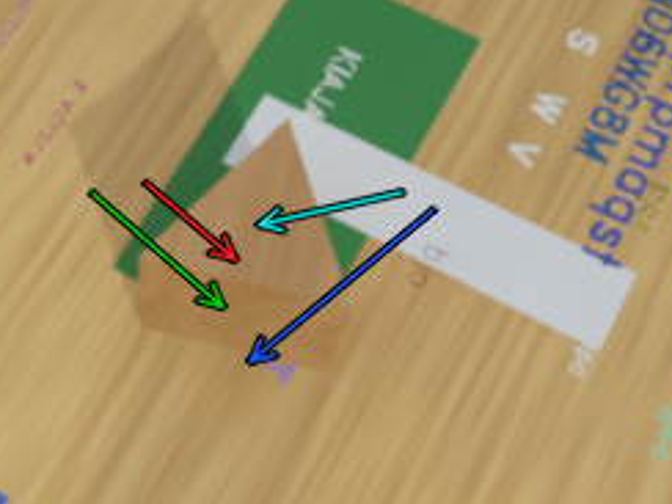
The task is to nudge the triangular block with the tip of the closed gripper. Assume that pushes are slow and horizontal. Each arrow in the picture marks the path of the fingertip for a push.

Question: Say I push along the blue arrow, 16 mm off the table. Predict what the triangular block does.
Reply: It slides, and turns clockwise by about 55° (seen from above).
